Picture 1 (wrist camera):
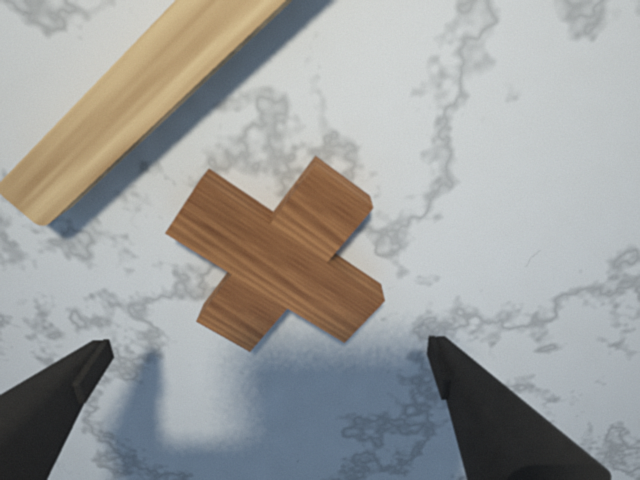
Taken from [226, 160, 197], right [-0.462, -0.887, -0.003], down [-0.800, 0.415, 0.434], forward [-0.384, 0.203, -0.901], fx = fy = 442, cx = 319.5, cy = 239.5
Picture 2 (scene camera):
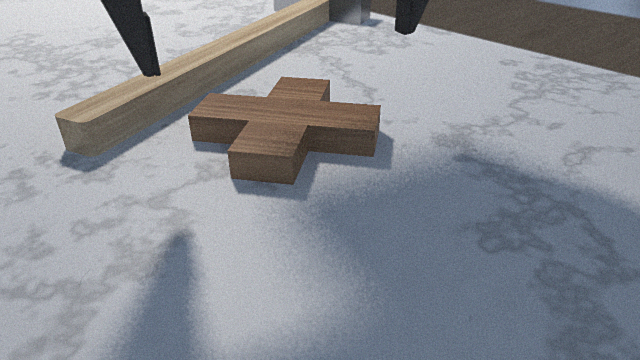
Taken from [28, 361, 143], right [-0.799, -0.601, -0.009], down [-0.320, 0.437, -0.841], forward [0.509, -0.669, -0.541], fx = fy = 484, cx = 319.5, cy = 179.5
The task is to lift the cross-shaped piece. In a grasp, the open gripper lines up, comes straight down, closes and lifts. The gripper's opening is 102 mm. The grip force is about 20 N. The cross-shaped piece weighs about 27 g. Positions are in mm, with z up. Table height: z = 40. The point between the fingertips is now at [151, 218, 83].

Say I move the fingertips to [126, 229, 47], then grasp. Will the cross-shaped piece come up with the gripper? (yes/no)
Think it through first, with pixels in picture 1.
Open fingertips: [164, 342] and [405, 340]
Their height above the table: 7 mm
Way in: clear.
The fingers overlap it by 5 mm from their tips.
They only catch its edge, so the first finger pushes it aside.
Answer: no

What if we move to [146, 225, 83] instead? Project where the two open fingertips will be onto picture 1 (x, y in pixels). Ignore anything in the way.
[104, 366] and [411, 362]

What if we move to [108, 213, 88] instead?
[195, 437] and [487, 434]

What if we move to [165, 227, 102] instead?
[23, 367] and [390, 363]

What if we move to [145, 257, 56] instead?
[72, 349] and [325, 347]

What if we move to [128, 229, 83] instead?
[127, 405] and [419, 402]

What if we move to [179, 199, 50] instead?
[143, 213] and [427, 209]

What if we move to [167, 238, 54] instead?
[74, 286] and [342, 283]
